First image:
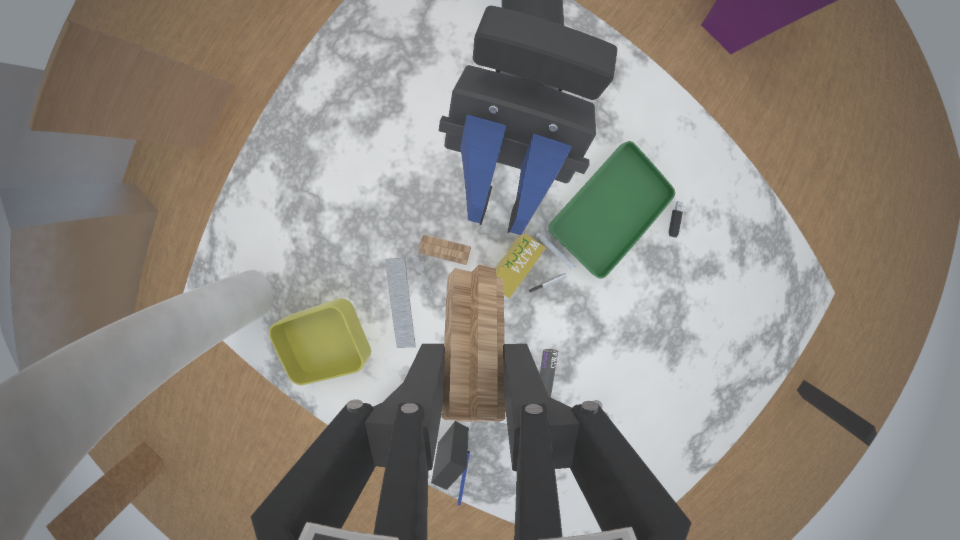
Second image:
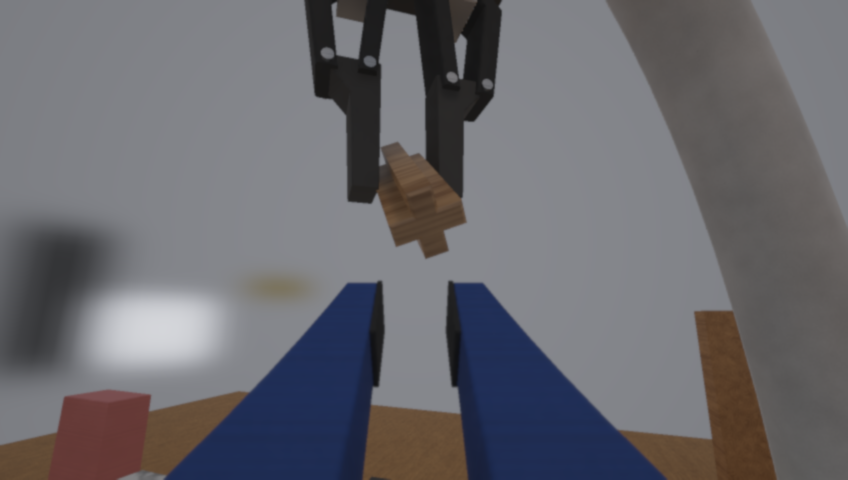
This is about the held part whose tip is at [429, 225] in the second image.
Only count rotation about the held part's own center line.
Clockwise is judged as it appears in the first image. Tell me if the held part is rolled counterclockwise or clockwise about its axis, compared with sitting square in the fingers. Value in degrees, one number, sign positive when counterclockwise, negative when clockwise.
-26

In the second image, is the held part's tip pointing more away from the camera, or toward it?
Toward

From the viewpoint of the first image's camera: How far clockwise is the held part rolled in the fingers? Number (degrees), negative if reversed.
26

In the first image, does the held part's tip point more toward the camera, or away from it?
Away

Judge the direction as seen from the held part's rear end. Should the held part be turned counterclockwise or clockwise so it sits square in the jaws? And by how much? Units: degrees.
Counterclockwise, 26°
